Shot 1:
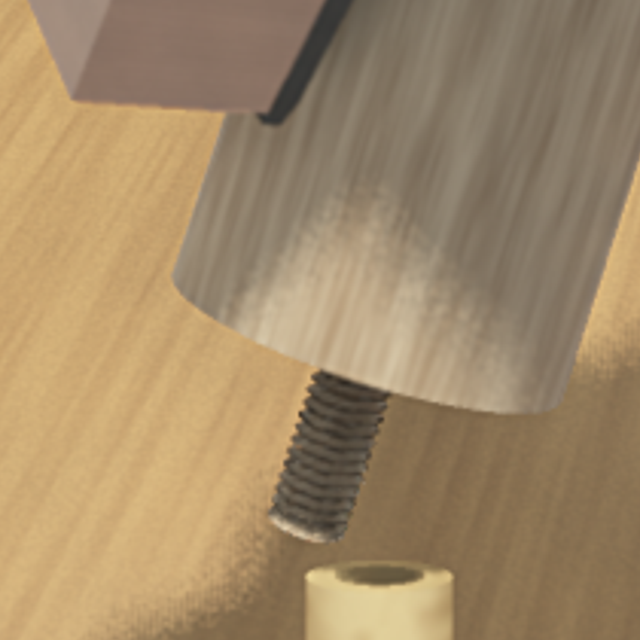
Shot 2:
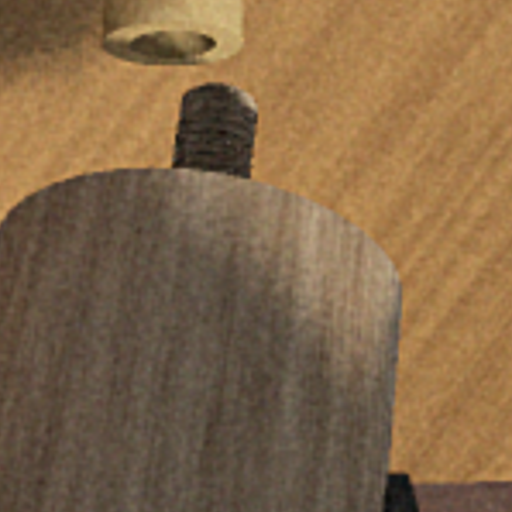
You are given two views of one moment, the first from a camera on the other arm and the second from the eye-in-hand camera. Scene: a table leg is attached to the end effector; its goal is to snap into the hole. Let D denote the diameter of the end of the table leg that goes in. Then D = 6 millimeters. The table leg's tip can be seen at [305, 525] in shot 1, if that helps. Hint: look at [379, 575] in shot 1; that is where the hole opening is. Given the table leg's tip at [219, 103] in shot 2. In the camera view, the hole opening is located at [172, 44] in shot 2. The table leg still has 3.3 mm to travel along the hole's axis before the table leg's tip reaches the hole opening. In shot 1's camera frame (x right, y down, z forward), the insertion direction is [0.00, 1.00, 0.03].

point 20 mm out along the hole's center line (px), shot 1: [379, 295]
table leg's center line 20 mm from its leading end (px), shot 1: [390, 266]
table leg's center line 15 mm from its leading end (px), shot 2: [195, 279]
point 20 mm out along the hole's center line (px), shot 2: [176, 318]
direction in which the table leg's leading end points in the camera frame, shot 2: [0.14, -0.76, 0.64]
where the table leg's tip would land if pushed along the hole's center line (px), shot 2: [218, 61]
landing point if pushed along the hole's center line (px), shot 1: [305, 571]
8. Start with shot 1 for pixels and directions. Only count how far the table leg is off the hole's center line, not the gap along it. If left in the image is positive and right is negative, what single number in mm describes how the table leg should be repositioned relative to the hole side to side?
-5 mm
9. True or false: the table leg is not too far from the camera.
False
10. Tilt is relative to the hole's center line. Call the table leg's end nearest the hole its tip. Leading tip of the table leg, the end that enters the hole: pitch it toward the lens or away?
Toward the lens
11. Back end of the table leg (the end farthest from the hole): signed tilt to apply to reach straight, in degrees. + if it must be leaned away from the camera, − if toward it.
10°
